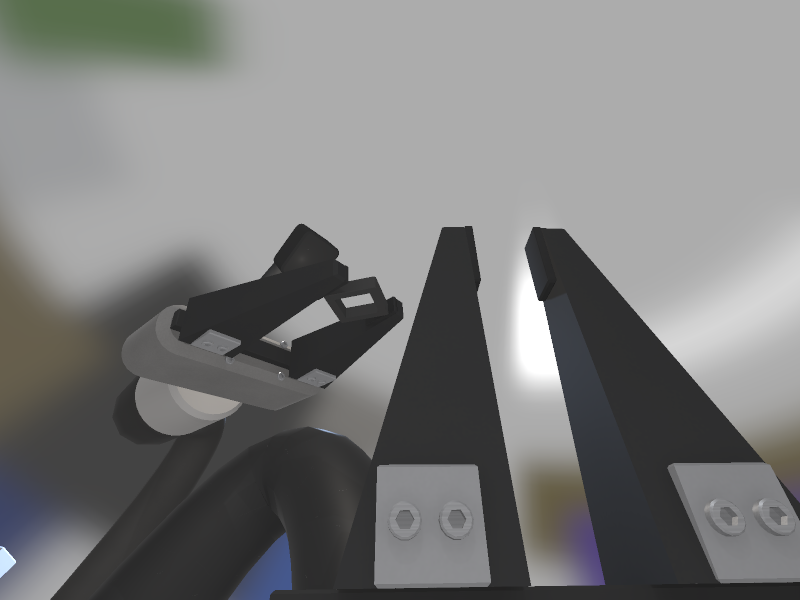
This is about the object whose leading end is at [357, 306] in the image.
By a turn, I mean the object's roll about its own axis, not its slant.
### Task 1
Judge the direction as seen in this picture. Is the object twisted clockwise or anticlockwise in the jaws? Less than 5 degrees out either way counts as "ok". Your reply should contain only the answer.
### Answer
clockwise
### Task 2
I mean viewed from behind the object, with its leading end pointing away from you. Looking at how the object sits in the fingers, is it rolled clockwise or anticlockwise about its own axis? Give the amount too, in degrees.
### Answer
26 degrees anticlockwise
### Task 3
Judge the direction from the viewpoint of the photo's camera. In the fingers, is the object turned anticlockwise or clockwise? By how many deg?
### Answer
26 degrees clockwise
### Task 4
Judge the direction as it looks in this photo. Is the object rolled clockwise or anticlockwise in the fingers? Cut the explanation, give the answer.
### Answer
clockwise
